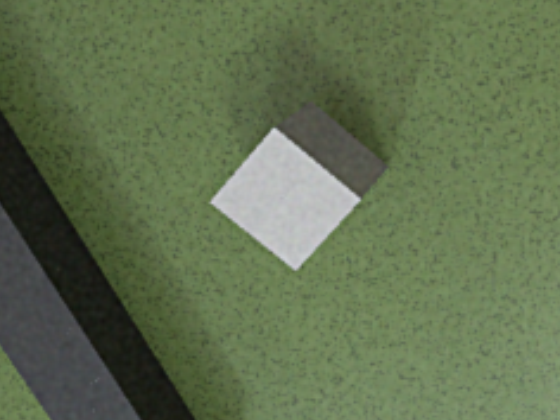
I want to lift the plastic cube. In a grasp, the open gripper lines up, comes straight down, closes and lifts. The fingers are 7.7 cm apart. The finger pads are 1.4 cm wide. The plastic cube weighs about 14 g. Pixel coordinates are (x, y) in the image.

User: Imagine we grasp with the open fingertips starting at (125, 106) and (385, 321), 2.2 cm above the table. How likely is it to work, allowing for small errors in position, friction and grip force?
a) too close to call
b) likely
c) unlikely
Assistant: a
